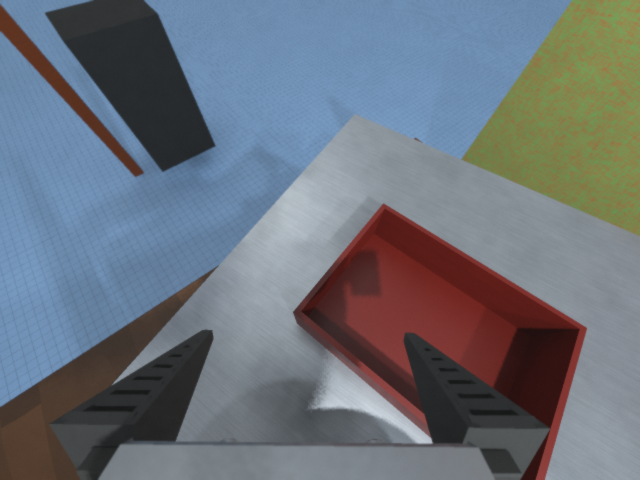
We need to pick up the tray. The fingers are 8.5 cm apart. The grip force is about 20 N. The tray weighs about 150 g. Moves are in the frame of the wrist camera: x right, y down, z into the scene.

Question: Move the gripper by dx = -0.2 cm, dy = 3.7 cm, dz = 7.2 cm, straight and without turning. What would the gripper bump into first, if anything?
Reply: The tray
